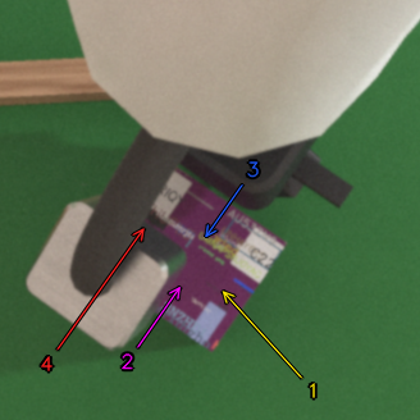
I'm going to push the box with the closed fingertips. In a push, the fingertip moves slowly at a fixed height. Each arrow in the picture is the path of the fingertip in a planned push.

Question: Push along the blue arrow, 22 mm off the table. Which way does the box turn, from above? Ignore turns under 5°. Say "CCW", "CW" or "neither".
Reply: neither

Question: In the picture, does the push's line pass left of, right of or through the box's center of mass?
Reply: Through it

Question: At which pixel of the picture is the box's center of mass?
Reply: (191, 257)
